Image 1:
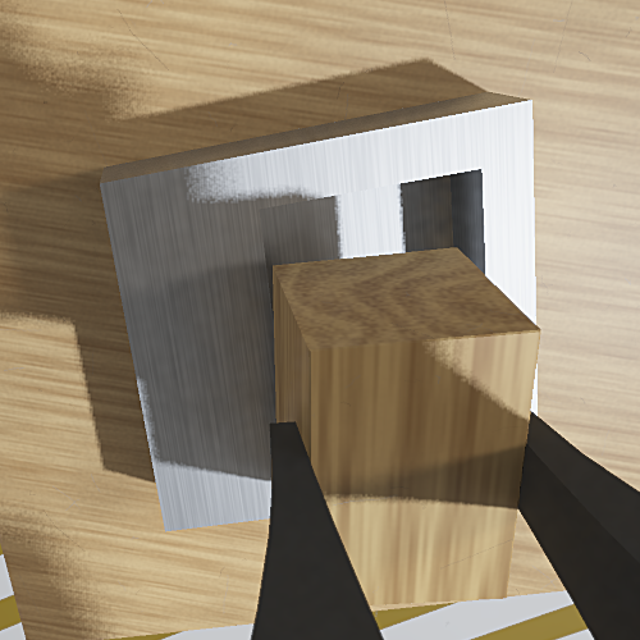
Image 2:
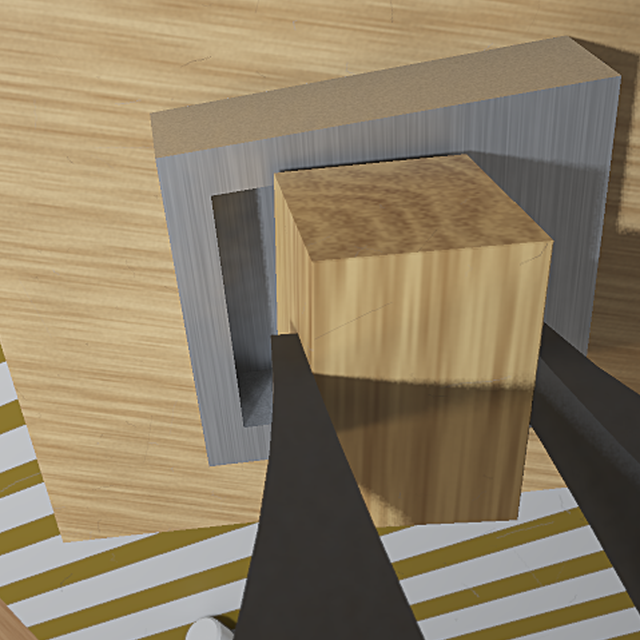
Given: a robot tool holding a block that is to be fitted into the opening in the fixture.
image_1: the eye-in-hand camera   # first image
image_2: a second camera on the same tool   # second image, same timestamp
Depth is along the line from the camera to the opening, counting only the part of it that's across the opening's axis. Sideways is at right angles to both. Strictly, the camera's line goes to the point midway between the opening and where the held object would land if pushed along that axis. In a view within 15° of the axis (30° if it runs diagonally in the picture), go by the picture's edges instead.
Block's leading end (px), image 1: x=360, y=377
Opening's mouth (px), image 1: x=380, y=334
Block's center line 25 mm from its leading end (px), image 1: x=408, y=471
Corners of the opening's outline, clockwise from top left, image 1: x=259, y=209, x=482, y=168, x=492, y=450, x=292, y=476
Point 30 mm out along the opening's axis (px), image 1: x=444, y=417
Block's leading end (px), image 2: x=365, y=289
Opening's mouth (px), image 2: x=331, y=306
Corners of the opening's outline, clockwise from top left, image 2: x=210, y=195, x=439, y=157, x=436, y=403, x=243, y=427
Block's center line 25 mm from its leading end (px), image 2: x=415, y=387
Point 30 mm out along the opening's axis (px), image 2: x=383, y=444
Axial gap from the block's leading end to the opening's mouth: 3.8 mm
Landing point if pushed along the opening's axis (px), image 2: x=358, y=275
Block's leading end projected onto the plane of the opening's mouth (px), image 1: x=354, y=368

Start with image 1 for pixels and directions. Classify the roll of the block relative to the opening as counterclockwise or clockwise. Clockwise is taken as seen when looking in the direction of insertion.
Clockwise

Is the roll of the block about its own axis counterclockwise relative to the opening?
No

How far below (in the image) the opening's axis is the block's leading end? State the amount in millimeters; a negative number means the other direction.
5.8

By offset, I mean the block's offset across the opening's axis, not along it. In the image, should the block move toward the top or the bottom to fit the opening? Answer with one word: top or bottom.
top

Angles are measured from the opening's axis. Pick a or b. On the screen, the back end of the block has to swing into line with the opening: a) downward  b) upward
b

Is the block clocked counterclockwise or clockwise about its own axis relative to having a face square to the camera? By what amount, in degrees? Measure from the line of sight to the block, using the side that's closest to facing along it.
Clockwise, 24°
